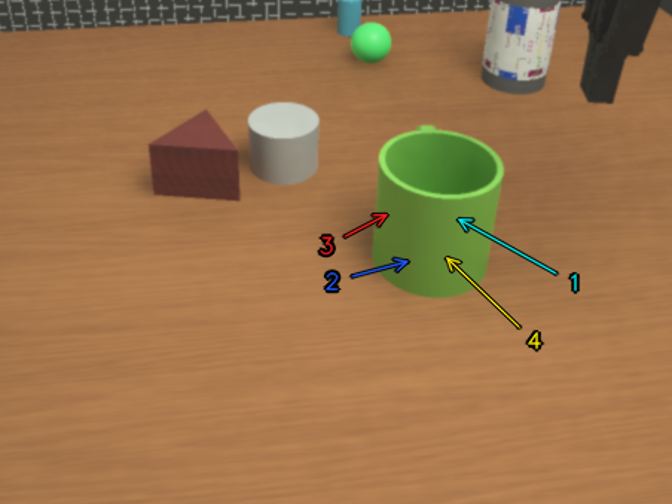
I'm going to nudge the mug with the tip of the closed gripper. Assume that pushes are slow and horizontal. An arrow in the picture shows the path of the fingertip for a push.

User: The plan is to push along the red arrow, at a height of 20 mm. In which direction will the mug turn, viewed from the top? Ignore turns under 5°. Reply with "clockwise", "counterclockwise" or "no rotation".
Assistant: clockwise

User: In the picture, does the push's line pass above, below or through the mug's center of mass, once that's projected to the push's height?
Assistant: Above it

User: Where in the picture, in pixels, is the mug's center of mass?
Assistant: (432, 213)

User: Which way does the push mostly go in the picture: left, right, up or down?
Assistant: right

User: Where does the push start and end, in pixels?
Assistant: From (344, 236) to (386, 214)
